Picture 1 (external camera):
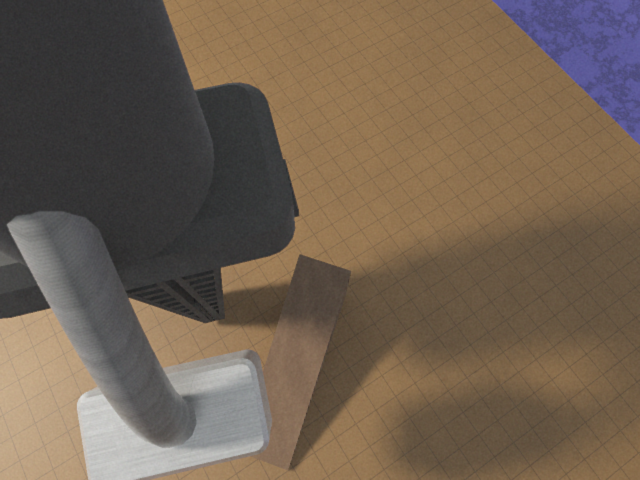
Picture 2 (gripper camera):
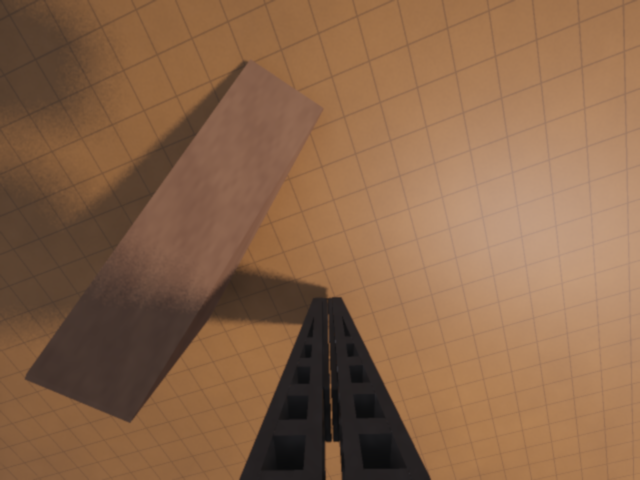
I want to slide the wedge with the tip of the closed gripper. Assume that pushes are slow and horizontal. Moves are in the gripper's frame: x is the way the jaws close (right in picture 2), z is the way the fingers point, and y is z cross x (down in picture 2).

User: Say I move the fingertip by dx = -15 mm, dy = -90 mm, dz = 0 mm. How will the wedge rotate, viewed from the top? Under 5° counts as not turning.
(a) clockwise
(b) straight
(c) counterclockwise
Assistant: c

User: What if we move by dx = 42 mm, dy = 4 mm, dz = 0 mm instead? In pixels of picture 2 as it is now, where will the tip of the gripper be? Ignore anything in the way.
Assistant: (434, 323)

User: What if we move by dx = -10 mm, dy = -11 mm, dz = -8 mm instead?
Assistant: (299, 304)

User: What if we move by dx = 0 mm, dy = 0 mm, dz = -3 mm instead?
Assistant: (328, 321)

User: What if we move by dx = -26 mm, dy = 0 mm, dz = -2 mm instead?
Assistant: (260, 321)
